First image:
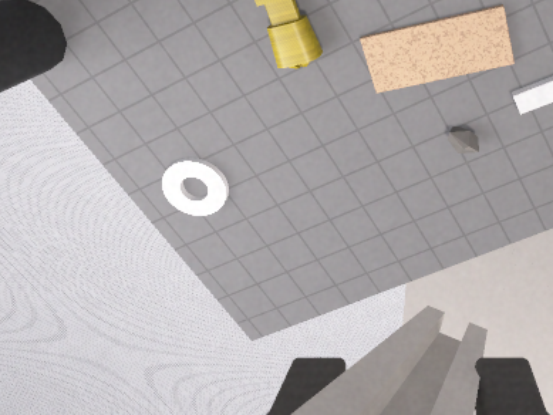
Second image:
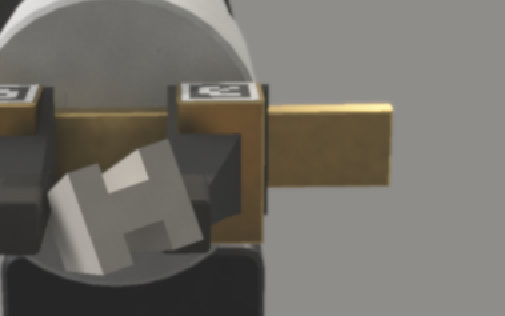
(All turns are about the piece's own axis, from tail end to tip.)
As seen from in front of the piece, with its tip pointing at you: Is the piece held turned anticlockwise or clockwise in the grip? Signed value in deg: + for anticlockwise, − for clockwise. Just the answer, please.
19
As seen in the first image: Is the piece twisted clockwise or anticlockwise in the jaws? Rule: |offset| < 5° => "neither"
Clockwise
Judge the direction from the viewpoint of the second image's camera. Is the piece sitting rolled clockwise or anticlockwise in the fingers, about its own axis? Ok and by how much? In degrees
Anticlockwise, 19°
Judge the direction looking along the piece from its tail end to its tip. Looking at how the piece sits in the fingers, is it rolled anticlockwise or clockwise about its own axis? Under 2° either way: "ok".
Clockwise
